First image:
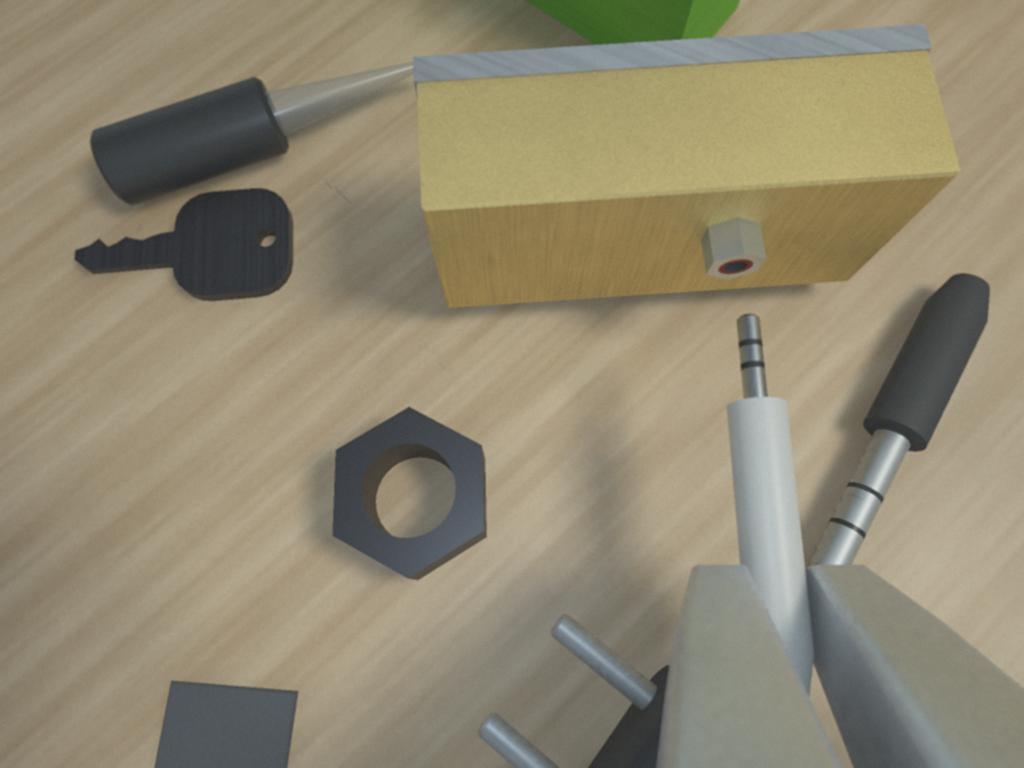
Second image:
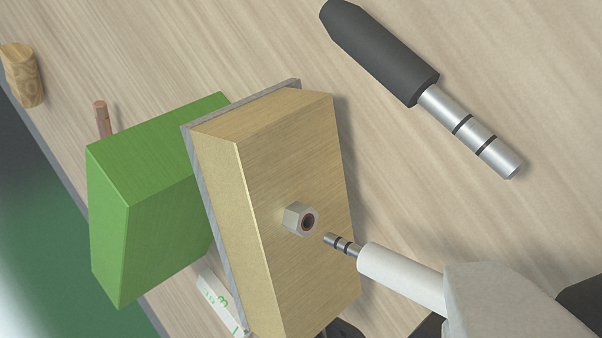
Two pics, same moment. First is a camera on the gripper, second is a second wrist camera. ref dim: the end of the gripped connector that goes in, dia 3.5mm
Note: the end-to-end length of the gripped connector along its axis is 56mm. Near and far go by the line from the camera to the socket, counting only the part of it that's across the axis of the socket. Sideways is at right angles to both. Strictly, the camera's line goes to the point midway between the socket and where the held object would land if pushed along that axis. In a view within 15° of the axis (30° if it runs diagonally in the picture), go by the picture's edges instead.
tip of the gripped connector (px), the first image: (747, 316)
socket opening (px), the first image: (735, 266)
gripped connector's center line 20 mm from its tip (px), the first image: (760, 444)
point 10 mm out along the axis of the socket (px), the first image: (745, 325)
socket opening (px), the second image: (307, 222)
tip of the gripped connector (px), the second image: (326, 237)
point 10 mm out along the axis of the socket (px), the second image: (333, 232)
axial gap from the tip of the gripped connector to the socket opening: 0.009 m
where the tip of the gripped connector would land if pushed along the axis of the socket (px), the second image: (302, 226)
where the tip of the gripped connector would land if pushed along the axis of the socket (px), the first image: (738, 260)

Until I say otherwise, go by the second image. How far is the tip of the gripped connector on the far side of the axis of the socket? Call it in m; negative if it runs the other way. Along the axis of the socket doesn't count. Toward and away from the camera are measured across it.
-0.001

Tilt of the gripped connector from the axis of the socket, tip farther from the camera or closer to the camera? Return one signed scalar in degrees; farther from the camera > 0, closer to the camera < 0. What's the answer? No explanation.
-3

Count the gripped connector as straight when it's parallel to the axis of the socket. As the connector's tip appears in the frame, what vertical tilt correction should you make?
Tip tilted down

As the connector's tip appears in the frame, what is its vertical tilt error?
Tip tilted up

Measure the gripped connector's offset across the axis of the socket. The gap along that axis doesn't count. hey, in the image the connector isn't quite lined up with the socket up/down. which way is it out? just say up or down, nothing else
down

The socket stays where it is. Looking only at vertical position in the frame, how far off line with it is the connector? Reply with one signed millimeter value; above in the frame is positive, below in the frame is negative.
-2 mm
